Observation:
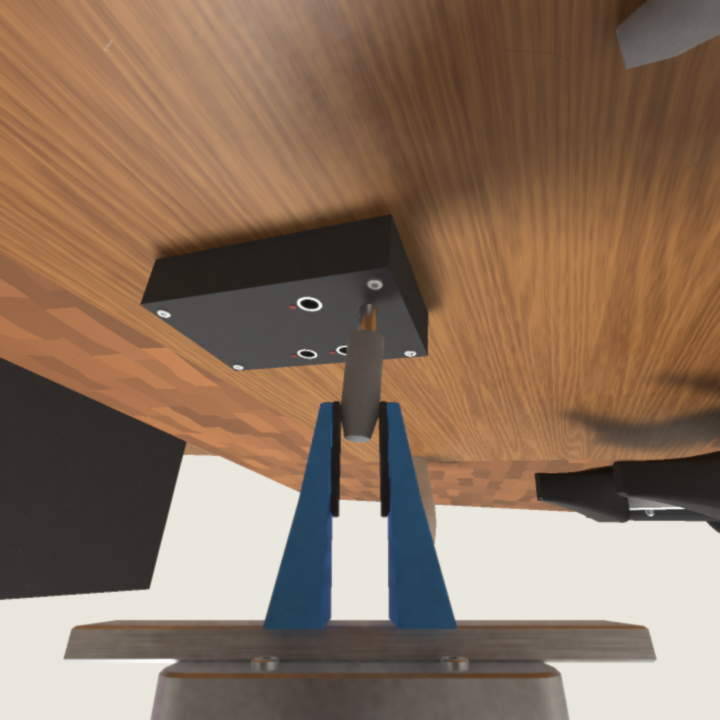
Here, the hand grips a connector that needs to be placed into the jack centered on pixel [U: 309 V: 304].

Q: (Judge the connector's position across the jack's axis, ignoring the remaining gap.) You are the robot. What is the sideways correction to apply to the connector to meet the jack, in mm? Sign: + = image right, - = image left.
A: -18.2 mm
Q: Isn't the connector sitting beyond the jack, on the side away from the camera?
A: No
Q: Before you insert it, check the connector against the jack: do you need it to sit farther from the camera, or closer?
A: Farther
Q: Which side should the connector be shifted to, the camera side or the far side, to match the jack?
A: The far side, 6.9 mm.
